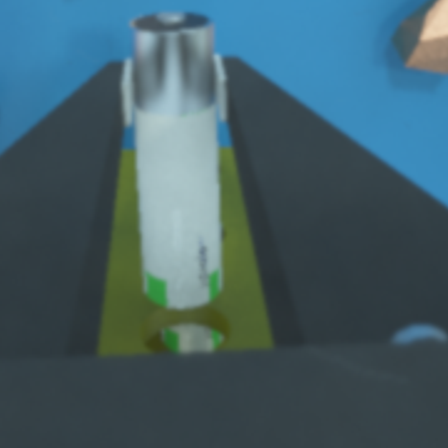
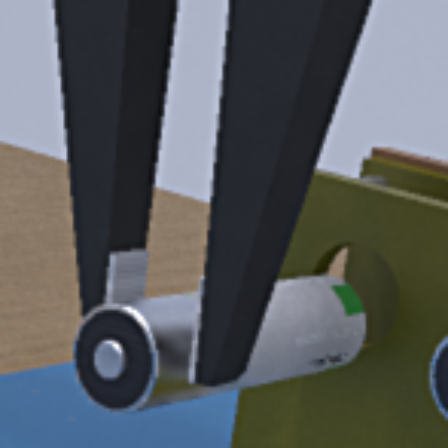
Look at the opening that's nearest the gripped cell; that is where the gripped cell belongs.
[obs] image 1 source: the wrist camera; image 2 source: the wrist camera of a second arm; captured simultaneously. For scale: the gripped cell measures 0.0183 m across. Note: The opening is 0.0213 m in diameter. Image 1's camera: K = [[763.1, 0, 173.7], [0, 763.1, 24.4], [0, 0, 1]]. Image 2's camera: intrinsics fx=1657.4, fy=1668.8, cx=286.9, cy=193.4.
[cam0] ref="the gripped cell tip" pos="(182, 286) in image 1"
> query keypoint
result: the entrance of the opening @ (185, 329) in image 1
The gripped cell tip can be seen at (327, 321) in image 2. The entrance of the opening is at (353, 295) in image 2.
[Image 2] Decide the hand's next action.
Move the gripped cell 4 mm toward the top of the picture and 1 mm toward the viewer. Then guide it straight in.
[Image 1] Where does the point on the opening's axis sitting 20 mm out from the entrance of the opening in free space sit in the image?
(182, 252)
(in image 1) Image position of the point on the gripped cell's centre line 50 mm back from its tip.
(174, 86)
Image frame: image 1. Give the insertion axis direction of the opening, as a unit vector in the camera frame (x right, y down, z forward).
[0.04, 0.97, 0.23]
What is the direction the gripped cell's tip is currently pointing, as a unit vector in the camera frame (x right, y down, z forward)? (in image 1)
[0.04, 0.97, 0.25]
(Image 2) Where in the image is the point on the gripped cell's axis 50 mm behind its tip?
(169, 349)
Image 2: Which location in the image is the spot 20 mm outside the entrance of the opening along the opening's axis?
(297, 305)
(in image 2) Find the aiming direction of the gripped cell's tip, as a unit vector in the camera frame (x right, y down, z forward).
[0.56, -0.03, 0.82]
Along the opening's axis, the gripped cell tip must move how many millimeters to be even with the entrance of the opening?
9 mm
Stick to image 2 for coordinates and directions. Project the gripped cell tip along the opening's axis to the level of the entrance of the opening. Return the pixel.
(351, 316)
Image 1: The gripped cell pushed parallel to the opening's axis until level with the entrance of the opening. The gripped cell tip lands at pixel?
(184, 318)
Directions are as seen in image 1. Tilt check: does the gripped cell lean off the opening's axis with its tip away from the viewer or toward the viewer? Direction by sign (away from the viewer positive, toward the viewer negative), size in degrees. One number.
1
